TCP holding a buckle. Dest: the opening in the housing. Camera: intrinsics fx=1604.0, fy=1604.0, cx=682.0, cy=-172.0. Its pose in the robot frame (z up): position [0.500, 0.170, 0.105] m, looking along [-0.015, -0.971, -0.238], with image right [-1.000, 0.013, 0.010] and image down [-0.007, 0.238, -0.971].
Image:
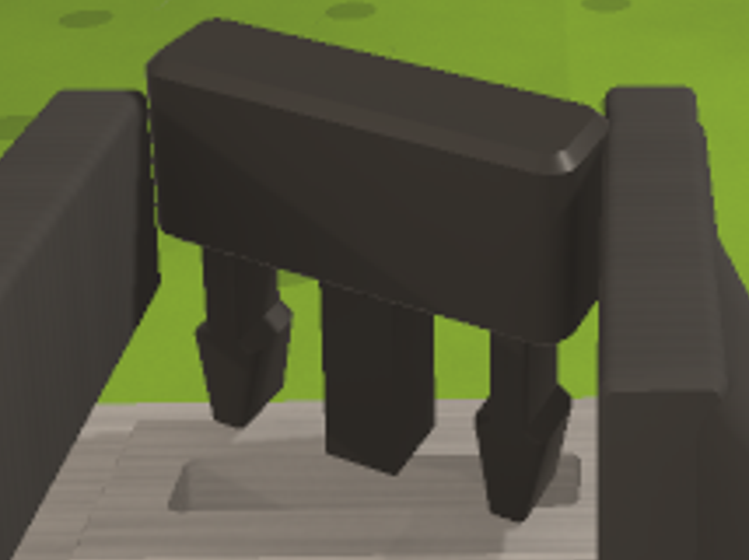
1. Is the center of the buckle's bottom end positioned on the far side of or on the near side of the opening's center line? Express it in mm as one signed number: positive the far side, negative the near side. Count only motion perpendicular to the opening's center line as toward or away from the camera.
2.1
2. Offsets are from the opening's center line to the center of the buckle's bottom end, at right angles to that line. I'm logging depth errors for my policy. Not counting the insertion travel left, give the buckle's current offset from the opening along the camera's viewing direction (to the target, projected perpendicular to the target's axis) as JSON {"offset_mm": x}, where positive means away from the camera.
{"offset_mm": 2.1}
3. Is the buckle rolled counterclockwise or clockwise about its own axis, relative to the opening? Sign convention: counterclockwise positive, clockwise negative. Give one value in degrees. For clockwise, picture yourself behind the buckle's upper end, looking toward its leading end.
-23
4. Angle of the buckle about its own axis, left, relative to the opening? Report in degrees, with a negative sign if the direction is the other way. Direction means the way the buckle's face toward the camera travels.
23
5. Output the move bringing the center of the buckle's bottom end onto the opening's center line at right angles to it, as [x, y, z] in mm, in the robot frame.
[-0.1, 2.1, 0.0]
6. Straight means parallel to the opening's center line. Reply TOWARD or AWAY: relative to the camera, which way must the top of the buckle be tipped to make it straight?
AWAY
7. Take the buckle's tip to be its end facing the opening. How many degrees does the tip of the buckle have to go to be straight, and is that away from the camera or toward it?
7°, toward the camera
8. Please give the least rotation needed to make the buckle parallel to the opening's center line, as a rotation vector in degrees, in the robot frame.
[6, 2, 0]
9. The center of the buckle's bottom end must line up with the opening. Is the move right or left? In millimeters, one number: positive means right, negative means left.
-0.3
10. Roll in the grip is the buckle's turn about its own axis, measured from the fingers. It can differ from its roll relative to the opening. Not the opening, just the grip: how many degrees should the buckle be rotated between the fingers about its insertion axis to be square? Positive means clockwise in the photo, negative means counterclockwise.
-23°
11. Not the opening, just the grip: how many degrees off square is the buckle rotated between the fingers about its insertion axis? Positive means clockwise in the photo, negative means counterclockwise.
23°
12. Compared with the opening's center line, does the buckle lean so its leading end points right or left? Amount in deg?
1° left
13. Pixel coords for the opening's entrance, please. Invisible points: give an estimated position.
(378, 481)
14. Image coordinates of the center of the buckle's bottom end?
(381, 444)
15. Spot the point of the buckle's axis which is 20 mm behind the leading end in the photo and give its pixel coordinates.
(376, 231)
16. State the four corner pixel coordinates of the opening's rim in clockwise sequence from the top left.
(186, 458), (581, 453), (579, 506), (163, 512)
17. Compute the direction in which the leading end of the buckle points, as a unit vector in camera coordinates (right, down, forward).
[-0.04, 0.94, 0.34]
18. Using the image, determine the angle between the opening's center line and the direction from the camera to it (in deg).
55
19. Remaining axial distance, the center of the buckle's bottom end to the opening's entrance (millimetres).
1.8 mm
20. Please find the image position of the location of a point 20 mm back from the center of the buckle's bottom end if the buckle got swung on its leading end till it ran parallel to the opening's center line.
(372, 215)
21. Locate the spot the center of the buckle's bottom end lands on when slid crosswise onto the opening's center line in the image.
(378, 461)
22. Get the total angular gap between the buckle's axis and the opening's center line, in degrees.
7
